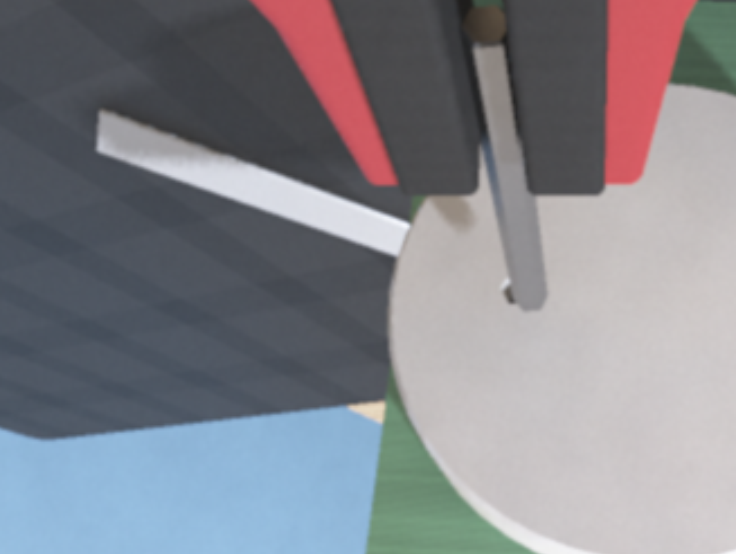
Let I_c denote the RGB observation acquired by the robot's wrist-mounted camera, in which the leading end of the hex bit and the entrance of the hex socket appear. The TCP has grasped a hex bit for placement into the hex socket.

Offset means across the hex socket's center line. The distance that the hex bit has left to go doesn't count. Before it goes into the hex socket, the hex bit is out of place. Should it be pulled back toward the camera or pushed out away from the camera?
Pushed out

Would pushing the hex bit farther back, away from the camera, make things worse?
No

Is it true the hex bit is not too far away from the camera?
Yes

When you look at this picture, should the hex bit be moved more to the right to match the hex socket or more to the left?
left

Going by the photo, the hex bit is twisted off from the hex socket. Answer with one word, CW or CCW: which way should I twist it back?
CW

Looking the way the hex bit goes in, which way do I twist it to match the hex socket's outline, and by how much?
Clockwise, 10°
